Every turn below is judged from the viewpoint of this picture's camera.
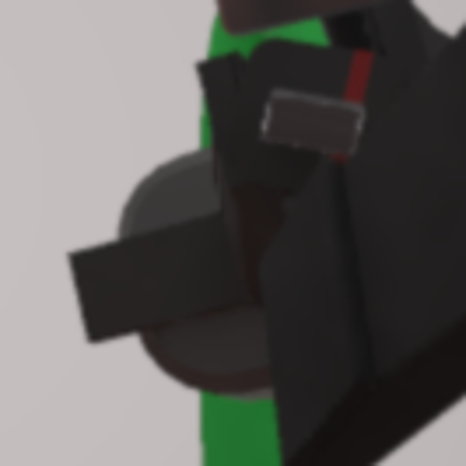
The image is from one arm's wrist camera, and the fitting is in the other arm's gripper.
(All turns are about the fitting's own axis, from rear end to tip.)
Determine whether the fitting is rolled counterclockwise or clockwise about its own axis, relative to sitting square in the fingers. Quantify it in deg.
Clockwise, 29.1°
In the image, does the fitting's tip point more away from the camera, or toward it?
Toward
